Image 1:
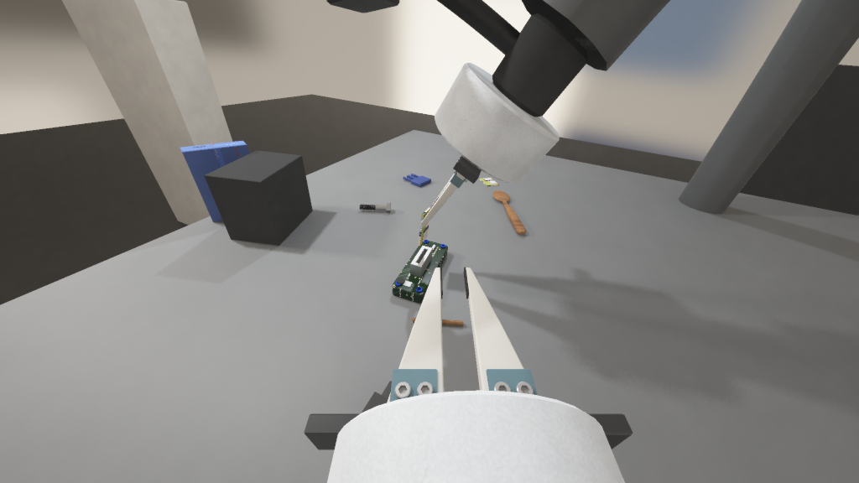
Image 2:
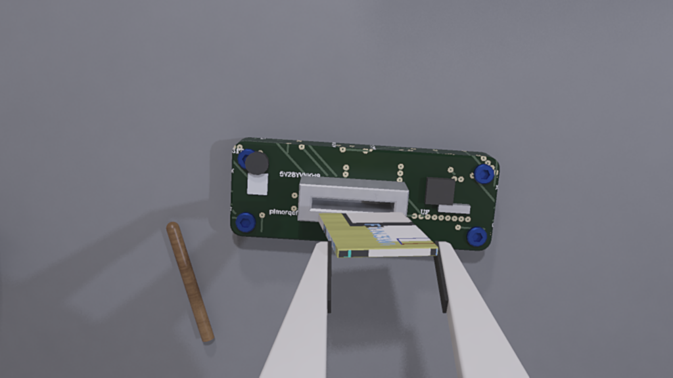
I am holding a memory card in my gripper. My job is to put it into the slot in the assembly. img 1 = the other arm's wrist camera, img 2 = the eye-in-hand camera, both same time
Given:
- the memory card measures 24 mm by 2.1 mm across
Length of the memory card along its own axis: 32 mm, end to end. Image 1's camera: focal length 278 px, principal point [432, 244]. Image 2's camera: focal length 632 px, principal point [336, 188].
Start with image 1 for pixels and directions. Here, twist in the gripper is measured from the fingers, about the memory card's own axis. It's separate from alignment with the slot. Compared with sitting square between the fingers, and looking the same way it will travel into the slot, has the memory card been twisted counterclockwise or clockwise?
clockwise
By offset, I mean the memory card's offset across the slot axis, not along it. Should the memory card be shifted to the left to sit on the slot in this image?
No
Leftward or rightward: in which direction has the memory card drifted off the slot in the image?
Leftward
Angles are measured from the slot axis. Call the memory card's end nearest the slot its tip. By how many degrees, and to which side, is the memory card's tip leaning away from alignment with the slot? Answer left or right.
4 degrees, left
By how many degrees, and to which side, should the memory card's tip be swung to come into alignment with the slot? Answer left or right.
4 degrees, right
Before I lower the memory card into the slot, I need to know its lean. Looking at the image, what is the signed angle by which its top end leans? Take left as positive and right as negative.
-4°
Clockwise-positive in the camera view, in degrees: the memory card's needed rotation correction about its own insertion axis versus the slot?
2°
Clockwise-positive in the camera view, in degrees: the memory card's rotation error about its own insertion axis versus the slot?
-2°
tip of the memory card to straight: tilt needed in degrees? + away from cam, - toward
+9°
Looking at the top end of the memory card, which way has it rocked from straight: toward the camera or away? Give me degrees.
Away from the camera, 9°
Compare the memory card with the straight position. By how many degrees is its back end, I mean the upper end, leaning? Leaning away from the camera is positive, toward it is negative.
+9°
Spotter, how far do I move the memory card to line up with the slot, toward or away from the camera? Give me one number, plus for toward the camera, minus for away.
+2 mm
